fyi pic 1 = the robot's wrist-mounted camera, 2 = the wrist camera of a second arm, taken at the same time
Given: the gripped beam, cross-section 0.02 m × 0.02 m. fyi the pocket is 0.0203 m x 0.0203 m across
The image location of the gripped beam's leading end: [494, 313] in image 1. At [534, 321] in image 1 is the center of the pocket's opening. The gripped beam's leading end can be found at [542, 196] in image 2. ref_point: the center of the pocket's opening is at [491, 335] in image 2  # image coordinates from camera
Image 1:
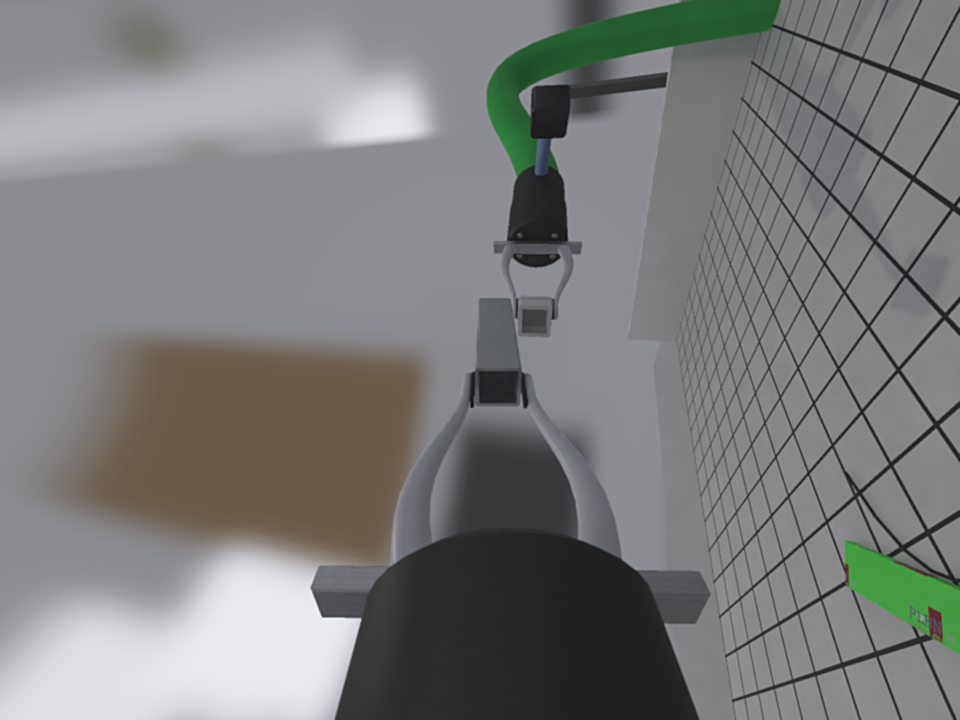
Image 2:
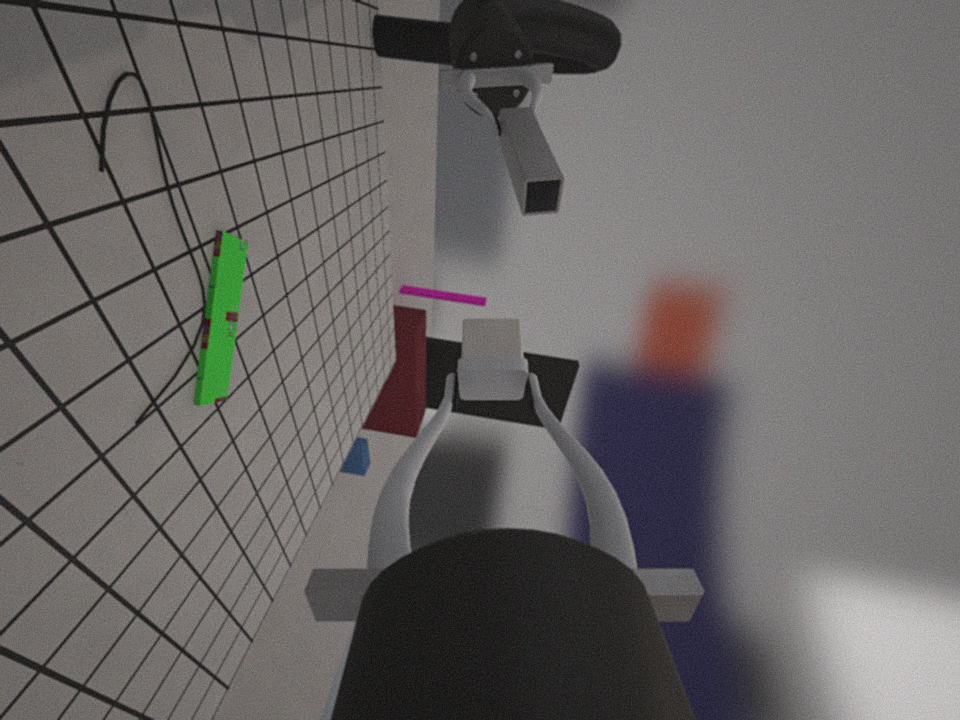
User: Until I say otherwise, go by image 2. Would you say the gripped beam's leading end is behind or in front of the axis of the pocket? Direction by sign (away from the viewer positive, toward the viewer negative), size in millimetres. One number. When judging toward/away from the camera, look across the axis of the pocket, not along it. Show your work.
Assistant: Image 2: tip at [542, 196], pocket at [491, 335]
Image 1: tip at [494, 313], pocket at [534, 321]
Let g be the gap along the axis, d the offset away from image 2's camera, and s the offset to the right in image 2
s ≈ 29.6 mm
In image 2 it looks 69.6 mm out along the axis: 0.83 g - 0.56 d + 0.06 s = 69.6
In image 1 it looks -5.8 mm out along the axis: 0.3 g + 0.94 d - 0.18 s = -5.8
Solving: g = 67.0 mm, d = -21.9 mm
=> -21.9

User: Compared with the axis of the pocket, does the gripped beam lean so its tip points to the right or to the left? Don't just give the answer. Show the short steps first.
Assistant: Tip at [542, 196]
50 mm back along its center line: [524, 150]
If it were straight, that would be at [535, 141]
The difference has a component of 10.9 px to the left
At about 1.75 px/mm, that's 10.9 / 1.75 = 6.2 mm
Its tail end leans asin(6.2 / 50) = 7° that way, so its tip points to the right
=> right

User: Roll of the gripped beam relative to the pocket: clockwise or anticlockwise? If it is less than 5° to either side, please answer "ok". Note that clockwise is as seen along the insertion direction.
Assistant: ok

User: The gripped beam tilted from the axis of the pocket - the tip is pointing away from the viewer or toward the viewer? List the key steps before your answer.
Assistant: Tip at [542, 196]
50 mm back along its center line: [524, 150]
If it were straight, that would be at [535, 141]
The difference has a component of 7.7 px away from the viewer
At about 1.7 px/mm, that's 7.7 / 1.7 = 4.5 mm
Its tail end leans asin(4.5 / 50) = 5° that way, so its tip points toward the viewer
=> toward

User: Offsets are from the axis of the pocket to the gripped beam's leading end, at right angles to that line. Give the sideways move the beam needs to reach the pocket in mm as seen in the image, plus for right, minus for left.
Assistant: -29.6 mm
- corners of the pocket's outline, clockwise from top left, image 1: [522, 309], [548, 309], [546, 334], [521, 333]
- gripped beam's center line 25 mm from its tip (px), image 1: [495, 330]
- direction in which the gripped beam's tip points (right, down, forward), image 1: [0.02, -0.49, 0.87]
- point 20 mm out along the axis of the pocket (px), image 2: [490, 302]
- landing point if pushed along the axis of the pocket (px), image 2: [555, 300]
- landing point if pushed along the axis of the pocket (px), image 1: [502, 289]

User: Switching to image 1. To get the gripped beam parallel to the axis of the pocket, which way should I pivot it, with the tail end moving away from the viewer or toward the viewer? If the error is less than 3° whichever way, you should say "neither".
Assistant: toward
